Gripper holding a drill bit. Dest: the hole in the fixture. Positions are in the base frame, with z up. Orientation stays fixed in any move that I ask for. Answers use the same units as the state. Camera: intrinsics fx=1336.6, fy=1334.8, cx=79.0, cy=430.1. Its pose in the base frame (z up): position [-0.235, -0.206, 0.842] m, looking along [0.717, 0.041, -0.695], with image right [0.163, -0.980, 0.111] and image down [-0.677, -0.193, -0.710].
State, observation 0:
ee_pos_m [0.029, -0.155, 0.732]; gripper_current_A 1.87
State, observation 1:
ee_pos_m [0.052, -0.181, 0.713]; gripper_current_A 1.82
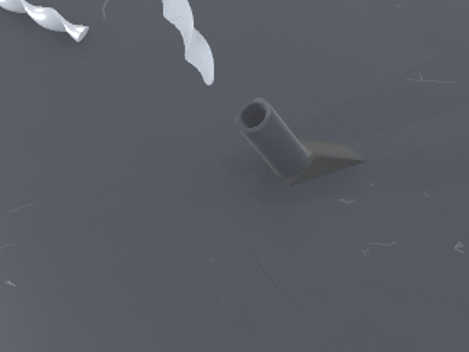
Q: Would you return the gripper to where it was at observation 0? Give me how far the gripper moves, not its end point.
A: [-0.023, 0.026, 0.019]
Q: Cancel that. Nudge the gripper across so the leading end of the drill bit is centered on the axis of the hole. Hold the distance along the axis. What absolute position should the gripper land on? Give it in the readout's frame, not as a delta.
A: [0.055, -0.181, 0.715]
